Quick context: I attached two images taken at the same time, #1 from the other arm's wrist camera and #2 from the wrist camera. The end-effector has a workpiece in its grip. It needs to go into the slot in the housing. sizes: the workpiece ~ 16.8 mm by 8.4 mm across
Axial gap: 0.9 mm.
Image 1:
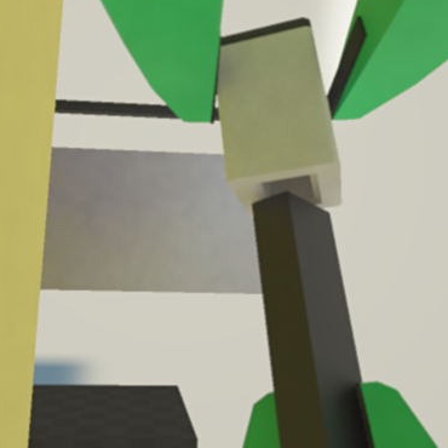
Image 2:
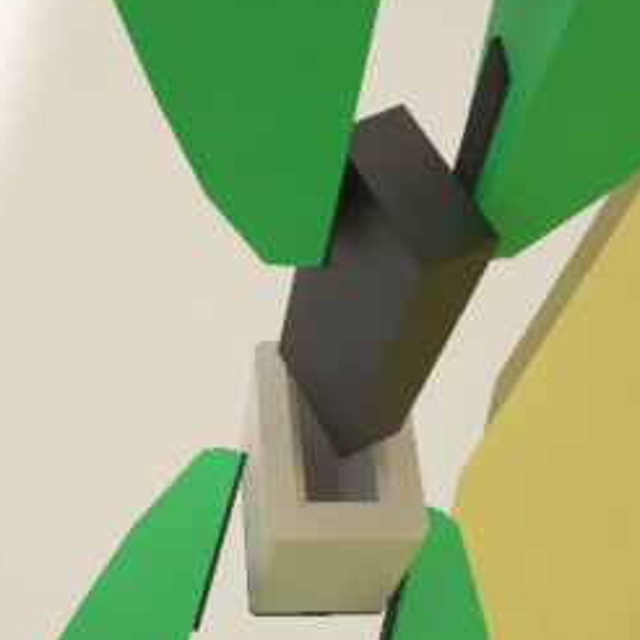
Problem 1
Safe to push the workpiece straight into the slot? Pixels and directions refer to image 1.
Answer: Not yet. Tilt the workpiece's rear end 5 degrees away from the camera, pivoting on its tip. Twist it 25 degrees clockwise, as seen from its rear end. Move the workpiece 5.5 mm toward the camera. Then guide it straight in.
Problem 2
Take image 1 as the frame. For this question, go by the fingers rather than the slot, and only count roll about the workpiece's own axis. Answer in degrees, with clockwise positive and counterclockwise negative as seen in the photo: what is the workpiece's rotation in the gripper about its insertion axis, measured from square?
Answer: -25°
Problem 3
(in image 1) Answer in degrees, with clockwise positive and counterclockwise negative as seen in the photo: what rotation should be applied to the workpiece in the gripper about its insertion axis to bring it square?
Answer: +25°
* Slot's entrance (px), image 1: [289, 194]
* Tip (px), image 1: [291, 206]
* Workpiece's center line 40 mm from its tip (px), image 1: [326, 427]
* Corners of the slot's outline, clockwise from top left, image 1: [259, 184], [310, 176], [315, 202], [272, 209]
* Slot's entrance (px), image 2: [337, 434]
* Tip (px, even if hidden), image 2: [336, 392]
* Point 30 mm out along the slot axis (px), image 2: [378, 301]
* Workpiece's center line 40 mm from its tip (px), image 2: [399, 218]
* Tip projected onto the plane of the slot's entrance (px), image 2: [335, 396]
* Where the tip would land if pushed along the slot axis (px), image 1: [290, 202]
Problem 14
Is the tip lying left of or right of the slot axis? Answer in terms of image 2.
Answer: Left
